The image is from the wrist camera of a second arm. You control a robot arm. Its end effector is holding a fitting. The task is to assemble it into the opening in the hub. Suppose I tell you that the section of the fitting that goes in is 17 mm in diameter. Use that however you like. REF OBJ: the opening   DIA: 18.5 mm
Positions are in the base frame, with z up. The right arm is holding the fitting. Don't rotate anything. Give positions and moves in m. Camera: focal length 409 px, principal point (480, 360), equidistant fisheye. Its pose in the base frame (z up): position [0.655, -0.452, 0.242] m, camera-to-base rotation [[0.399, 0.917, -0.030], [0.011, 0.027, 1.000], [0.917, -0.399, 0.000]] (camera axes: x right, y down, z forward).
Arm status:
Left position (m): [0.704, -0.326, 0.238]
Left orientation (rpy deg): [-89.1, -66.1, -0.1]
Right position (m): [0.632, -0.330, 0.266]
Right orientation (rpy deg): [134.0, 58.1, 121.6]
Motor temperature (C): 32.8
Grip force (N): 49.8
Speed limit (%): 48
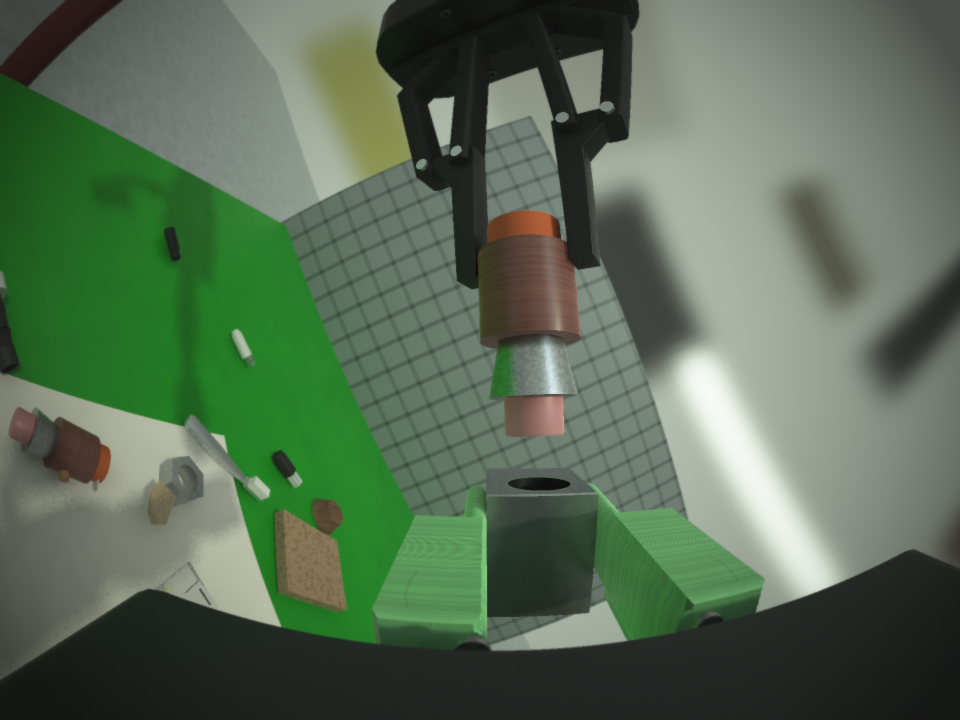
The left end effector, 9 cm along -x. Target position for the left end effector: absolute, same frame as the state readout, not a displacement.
[0.614, -0.326, 0.238]
